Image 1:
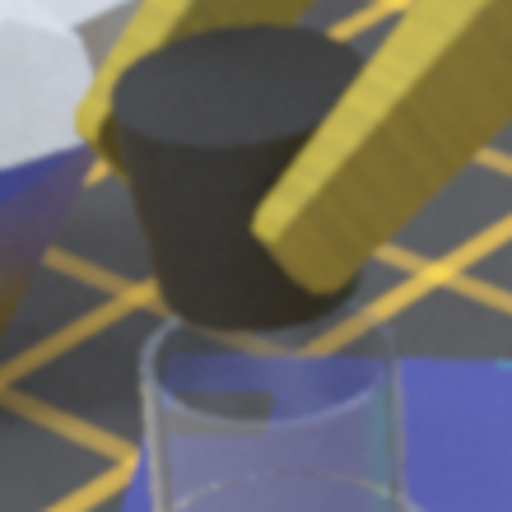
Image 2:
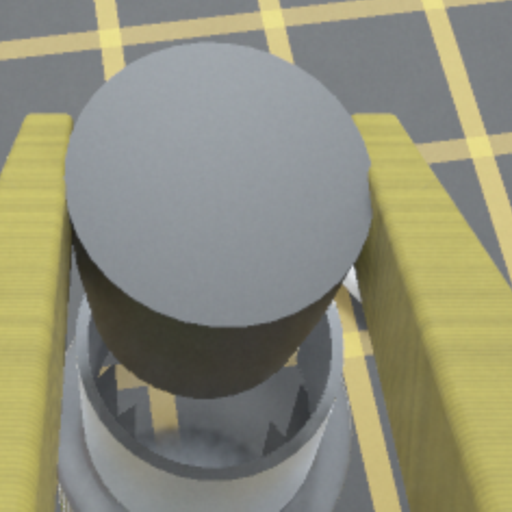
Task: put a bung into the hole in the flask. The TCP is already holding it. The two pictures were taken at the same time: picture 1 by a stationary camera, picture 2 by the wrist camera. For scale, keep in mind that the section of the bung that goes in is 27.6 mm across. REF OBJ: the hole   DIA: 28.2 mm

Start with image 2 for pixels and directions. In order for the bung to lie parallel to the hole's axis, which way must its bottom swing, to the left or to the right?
right
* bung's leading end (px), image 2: (199, 284)
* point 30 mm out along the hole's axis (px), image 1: (254, 135)
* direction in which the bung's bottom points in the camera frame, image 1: [0.08, 0.83, 0.55]
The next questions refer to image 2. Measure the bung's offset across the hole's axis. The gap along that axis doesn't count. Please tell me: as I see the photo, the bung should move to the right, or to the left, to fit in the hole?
To the right
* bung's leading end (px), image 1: (262, 279)
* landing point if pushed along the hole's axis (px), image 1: (268, 366)
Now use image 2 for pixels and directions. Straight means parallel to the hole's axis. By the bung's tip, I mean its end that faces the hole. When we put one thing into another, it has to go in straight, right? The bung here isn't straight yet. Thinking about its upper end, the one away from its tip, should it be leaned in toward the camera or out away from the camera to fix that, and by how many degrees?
In toward the camera, 1.8 degrees.
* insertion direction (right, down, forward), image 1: [0.04, 0.83, 0.56]
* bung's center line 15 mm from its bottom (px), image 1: (248, 166)
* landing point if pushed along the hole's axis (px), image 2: (195, 324)
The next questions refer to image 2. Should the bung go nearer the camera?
Yes
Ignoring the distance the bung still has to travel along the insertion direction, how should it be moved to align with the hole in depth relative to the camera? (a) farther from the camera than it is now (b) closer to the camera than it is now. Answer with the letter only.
b
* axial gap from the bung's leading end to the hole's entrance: 12.1 mm
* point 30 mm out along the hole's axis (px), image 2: (222, 230)
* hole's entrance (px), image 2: (209, 338)
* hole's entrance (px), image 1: (270, 356)
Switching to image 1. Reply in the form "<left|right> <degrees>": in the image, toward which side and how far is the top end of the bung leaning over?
left 2.5
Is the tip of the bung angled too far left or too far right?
Too far right
